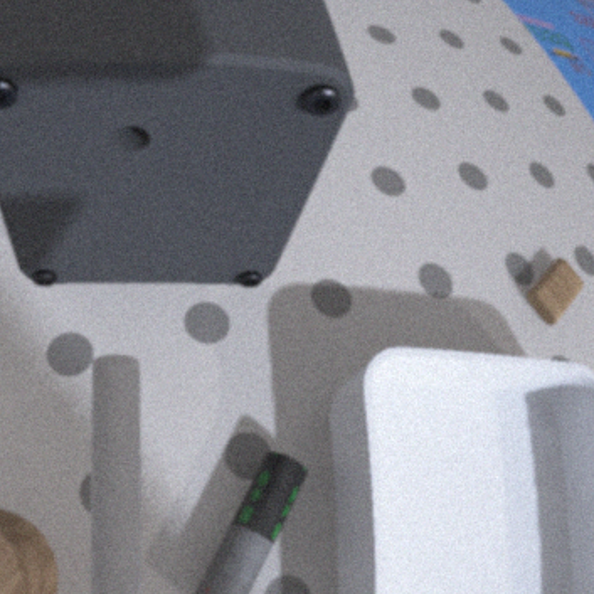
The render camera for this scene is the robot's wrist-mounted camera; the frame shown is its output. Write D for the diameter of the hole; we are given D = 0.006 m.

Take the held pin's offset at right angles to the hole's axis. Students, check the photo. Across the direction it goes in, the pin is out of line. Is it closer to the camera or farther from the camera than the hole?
Closer
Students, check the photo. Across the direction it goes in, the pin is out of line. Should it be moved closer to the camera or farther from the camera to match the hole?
Farther
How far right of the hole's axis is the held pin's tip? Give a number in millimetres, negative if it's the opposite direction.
-2.0
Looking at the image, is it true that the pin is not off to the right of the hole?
Yes
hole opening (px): (130, 139)
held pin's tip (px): (116, 362)
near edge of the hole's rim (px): (130, 126)
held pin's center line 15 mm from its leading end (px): (116, 502)
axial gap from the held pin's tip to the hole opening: 40.2 mm
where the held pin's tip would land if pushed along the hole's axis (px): (116, 94)
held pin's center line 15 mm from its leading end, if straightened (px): (116, 502)
